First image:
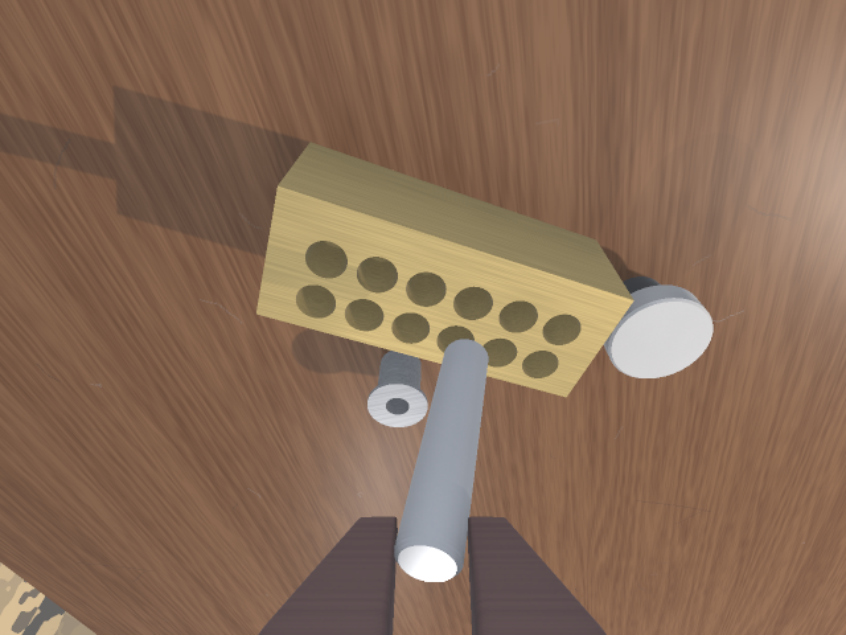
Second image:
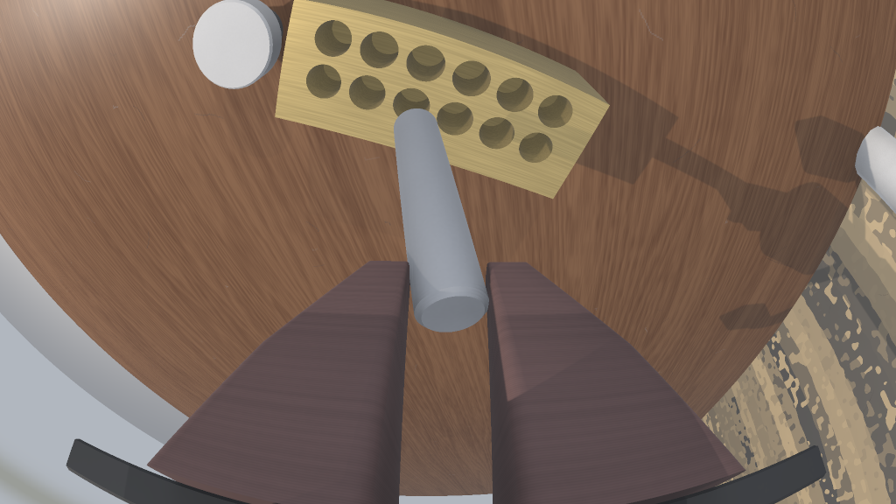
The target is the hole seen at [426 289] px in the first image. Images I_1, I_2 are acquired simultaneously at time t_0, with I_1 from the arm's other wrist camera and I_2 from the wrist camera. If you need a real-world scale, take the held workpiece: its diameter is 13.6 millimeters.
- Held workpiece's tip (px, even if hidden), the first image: x=466, y=355
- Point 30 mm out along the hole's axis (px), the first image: x=425, y=343
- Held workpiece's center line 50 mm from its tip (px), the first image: x=442, y=484
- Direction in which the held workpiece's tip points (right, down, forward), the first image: [0.17, -0.52, 0.84]
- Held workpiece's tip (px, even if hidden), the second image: x=415, y=126
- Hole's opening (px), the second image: x=455, y=119
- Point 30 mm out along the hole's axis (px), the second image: x=455, y=156
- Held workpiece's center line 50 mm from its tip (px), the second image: x=437, y=239
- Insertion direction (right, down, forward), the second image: [0.01, -0.68, 0.73]
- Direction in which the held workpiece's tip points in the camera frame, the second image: [-0.16, -0.72, 0.67]
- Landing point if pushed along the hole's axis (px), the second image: x=420, y=99
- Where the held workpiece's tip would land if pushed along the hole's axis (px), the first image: x=462, y=309
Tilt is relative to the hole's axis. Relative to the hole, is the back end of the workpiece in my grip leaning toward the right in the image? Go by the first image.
No
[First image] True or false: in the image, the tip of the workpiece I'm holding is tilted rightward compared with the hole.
True
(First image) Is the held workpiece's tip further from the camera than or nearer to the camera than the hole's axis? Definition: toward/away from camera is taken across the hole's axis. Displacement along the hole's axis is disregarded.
Further
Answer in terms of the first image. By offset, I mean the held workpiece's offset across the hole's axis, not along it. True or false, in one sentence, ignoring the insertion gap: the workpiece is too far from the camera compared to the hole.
True, it is too far from the camera.
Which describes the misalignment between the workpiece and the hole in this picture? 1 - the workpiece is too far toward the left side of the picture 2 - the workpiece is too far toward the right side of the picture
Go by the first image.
2
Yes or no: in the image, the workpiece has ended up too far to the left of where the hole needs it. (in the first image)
No
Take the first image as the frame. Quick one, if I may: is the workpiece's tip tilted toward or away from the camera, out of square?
Away
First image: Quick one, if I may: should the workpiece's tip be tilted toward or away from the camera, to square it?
Toward
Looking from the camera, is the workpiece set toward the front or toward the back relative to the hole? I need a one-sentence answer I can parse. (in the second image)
It is set toward the front.
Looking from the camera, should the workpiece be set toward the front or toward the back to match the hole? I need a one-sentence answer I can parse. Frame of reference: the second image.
It should be set toward the back.
